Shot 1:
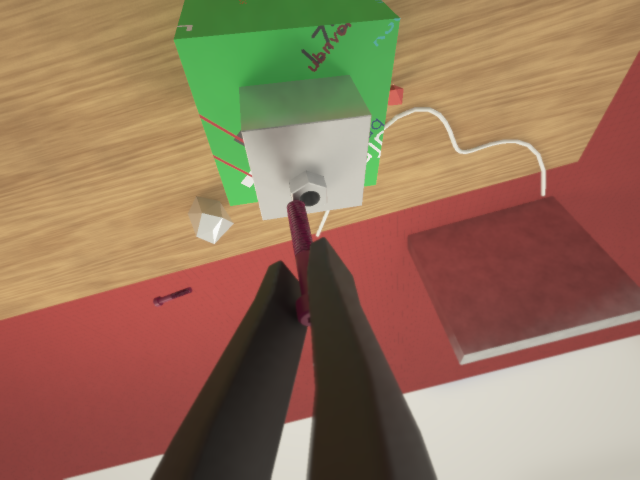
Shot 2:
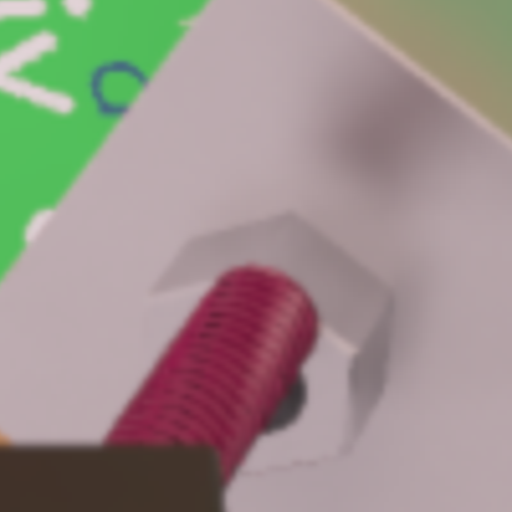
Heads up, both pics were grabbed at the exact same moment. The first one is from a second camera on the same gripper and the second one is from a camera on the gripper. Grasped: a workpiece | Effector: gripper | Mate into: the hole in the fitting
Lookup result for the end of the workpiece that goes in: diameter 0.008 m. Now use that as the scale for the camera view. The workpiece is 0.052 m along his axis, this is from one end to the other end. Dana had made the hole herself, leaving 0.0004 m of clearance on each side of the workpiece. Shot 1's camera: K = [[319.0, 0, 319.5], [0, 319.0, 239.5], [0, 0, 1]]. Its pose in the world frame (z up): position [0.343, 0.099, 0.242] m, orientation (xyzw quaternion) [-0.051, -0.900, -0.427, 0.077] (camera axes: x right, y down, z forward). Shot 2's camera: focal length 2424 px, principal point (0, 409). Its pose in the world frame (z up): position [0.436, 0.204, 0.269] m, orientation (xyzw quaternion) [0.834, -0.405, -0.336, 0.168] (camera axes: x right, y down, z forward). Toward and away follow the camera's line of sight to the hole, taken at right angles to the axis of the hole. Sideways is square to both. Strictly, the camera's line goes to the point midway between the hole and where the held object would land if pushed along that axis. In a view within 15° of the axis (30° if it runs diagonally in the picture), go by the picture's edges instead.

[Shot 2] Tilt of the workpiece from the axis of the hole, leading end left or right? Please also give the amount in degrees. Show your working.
Leading end at (264, 314)
10 mm back along its center line: (208, 399)
If it were straight, that would be at (208, 399)
The difference has a component of 0.0 px left
At about 16.28 px/mm, that's 0.0 / 16.28 = 0.0 mm
Its back end leans asin(0.0 / 10) = 0° that way
Final answer: 0°
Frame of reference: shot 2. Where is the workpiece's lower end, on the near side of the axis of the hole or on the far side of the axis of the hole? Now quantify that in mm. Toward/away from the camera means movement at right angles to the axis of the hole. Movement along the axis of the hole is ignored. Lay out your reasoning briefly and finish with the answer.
Shot 2: leading end at (264, 314), hole at (244, 380)
Shot 1: leading end at (295, 206), hole at (309, 198)
Let g be the gap along the axis, d the offset away from shot 2's camera, and s the offset to the right in shot 2
s ≈ -1.3 mm
In shot 2 it looks -4.3 mm out along the axis: 0.65 g + 0.76 d = -4.3
In shot 1 it looks -6.6 mm across the axis (right is positive): 1.0 d + 0.01 s = -6.6
Solving: g = 1.1 mm, d = -6.6 mm
Final answer: near side, 6.6 mm
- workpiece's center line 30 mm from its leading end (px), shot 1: (306, 264)
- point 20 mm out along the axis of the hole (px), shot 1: (318, 234)
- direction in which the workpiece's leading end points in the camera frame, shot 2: [0.42, -0.55, 0.72]
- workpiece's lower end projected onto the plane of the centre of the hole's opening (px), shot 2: (270, 304)
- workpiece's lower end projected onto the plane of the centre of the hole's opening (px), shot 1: (295, 204)
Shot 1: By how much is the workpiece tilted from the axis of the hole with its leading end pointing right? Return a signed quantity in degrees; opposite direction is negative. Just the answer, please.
0
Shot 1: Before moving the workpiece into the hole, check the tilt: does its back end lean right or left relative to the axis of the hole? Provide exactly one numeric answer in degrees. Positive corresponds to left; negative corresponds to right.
0
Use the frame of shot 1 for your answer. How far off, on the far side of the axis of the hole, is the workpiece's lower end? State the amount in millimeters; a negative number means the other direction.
1.5
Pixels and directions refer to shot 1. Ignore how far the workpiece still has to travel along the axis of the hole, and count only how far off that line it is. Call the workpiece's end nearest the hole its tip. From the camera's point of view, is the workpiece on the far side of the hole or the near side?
The far side
